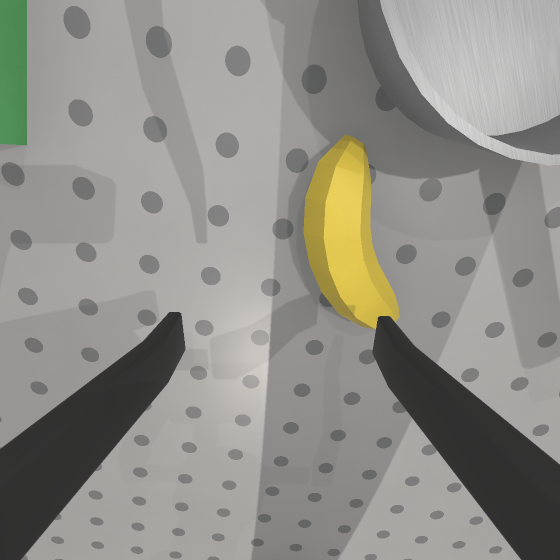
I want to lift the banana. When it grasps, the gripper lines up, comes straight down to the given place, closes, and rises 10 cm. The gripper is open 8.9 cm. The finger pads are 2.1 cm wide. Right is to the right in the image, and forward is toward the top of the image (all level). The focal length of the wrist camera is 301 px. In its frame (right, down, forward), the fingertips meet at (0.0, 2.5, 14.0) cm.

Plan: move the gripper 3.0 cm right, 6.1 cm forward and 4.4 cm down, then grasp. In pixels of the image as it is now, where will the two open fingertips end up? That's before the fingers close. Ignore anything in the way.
(252, 188) and (421, 191)

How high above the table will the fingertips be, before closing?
0.6 cm

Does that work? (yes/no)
yes
